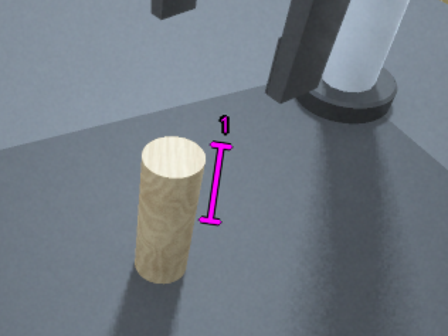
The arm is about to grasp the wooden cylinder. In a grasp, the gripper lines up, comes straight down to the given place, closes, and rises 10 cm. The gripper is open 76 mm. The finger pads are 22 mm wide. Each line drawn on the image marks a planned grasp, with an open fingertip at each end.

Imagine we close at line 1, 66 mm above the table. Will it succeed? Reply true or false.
false
